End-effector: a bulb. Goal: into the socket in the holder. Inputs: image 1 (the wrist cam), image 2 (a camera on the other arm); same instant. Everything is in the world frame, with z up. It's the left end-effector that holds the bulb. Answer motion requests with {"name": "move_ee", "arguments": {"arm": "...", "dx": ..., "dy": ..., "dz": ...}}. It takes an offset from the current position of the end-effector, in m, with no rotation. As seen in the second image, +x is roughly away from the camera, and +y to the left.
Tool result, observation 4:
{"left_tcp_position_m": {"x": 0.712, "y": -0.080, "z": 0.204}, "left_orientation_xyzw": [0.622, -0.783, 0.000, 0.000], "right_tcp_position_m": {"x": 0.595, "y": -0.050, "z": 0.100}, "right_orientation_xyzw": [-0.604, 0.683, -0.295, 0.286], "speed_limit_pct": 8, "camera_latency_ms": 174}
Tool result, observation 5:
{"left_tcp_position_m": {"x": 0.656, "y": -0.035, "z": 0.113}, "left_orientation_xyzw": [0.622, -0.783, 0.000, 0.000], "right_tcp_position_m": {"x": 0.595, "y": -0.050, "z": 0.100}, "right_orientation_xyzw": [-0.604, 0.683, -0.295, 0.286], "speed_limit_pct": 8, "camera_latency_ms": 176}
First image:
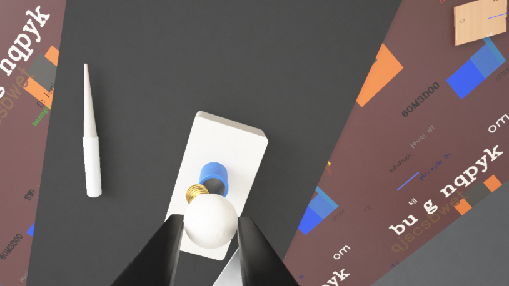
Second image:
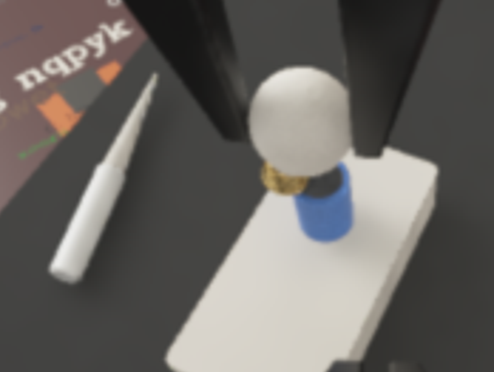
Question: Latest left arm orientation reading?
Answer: [0.622, -0.783, 0.000, 0.000]

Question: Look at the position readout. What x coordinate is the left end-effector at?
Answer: 0.656

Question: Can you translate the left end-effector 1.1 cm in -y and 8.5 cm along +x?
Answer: {"name": "move_ee", "arguments": {"arm": "left", "dx": 0.085, "dy": -0.011, "dz": 0.000}}
